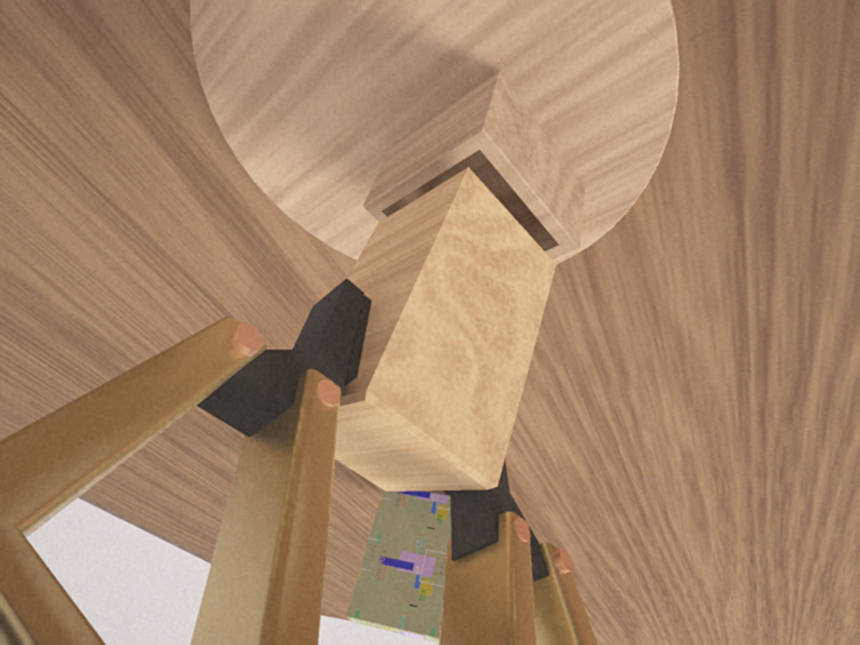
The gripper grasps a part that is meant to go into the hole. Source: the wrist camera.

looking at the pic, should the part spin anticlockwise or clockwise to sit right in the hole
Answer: clockwise
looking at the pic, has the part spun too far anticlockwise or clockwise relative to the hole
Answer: anticlockwise
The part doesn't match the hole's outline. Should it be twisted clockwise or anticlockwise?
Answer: clockwise
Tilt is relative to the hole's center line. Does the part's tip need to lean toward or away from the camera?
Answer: It needs to lean away from the camera.
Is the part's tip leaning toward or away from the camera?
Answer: It's leaning toward the camera.
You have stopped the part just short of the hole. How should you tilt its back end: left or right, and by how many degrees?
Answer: Right, 5°
